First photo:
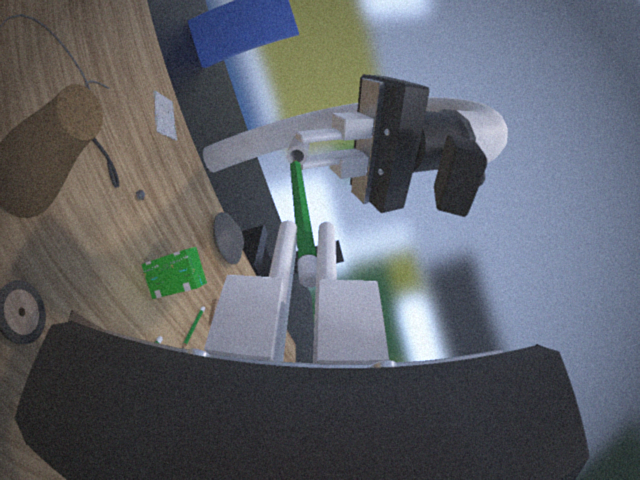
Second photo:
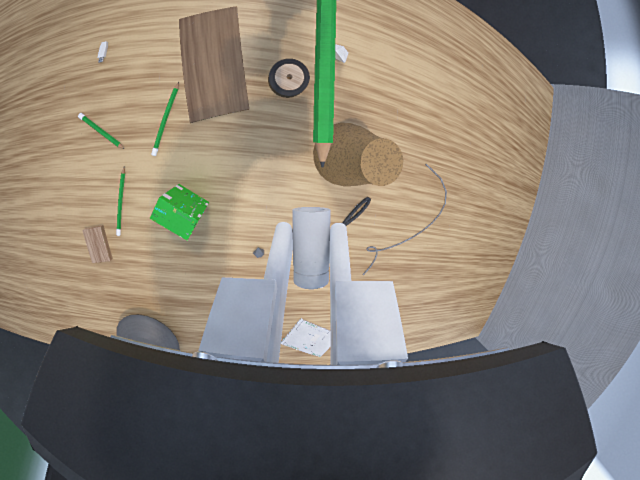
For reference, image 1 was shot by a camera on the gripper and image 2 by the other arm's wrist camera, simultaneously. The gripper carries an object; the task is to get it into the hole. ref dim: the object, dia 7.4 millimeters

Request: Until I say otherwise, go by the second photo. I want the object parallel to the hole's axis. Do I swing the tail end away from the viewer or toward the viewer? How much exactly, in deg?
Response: Away, 9 degrees
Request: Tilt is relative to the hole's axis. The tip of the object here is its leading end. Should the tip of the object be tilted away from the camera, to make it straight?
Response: No
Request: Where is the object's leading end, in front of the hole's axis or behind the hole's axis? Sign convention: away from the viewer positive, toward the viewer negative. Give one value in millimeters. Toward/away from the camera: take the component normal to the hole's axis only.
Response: -0.4
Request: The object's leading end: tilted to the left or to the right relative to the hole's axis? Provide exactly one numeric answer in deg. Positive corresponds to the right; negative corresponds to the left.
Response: 0
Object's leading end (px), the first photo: (294, 160)
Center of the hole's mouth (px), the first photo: (296, 156)
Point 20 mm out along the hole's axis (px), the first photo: (293, 168)
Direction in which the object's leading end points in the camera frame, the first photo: [-0.14, -0.67, 0.73]
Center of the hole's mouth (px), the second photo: (311, 209)
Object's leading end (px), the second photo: (322, 167)
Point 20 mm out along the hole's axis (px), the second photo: (312, 157)
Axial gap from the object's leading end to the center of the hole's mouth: 16.3 mm
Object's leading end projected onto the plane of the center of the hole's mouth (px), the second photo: (321, 209)
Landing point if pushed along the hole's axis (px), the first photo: (297, 151)
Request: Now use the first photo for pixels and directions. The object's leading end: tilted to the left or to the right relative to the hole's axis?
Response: Left
